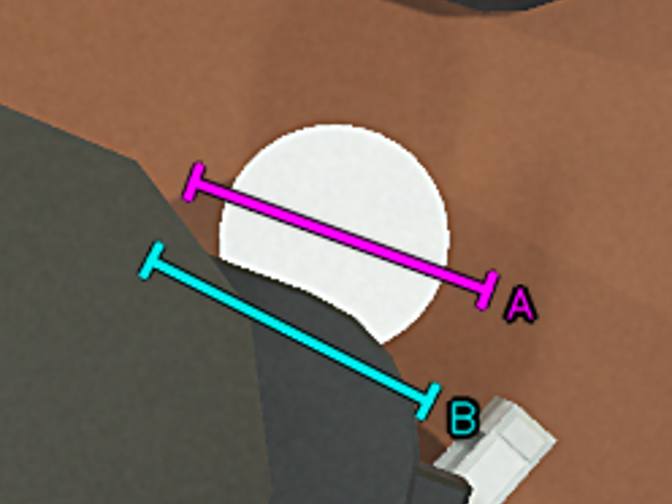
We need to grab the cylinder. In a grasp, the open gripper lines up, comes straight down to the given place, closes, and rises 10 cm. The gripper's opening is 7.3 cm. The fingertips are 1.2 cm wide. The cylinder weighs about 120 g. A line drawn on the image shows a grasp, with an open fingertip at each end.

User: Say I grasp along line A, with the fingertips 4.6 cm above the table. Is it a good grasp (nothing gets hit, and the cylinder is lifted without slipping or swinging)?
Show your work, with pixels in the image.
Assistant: Open fingertips: (193, 182) and (487, 290)
Way in: clear.
The fingers overlap it by 1.6 cm from their tips.
Width at the pads: 5.1 cm
Once gripped, the pads press on it head-on.
Weight: about 120 g
Center of mass: (334, 244), 0.2 cm horizontally from the middle of where it's gripped
The pads can hold that.
Answer: Yes.
